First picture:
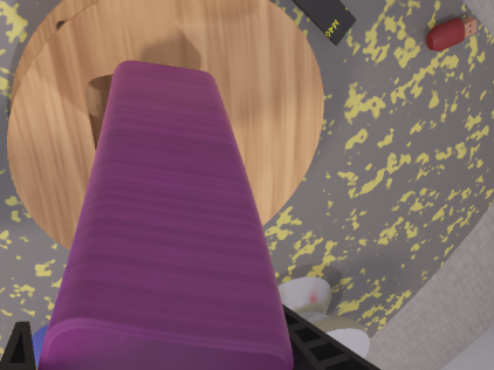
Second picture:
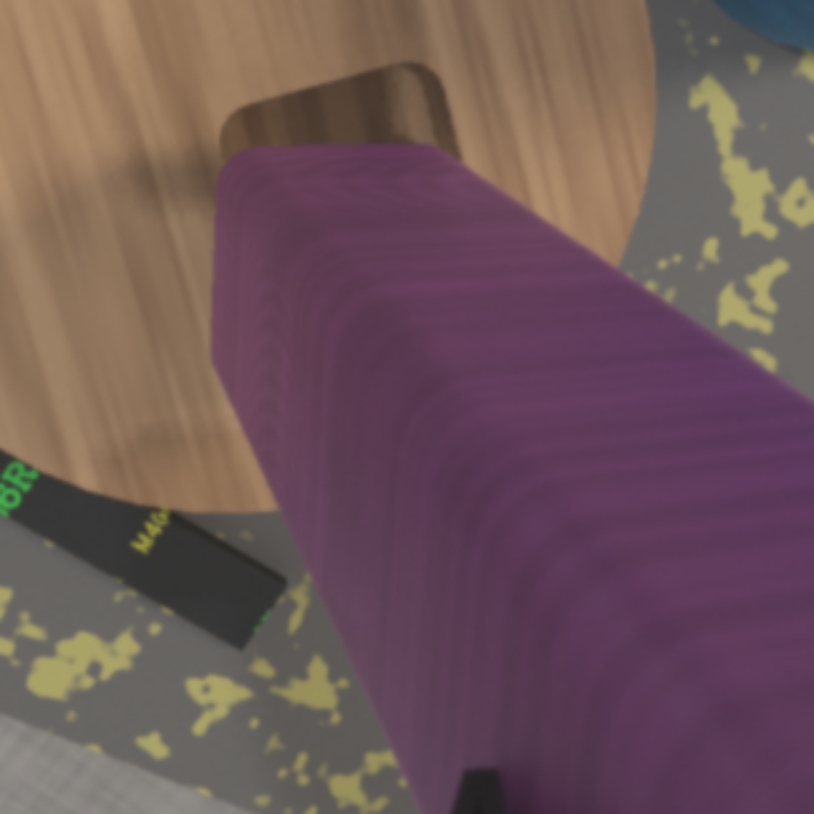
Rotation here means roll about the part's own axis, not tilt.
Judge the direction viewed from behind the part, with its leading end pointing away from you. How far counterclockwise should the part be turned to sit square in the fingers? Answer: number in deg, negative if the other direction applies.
5
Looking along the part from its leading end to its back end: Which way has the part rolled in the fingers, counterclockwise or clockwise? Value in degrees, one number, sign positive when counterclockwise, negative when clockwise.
5
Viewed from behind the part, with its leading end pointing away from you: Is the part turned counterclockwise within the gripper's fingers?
no
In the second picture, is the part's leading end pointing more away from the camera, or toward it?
away
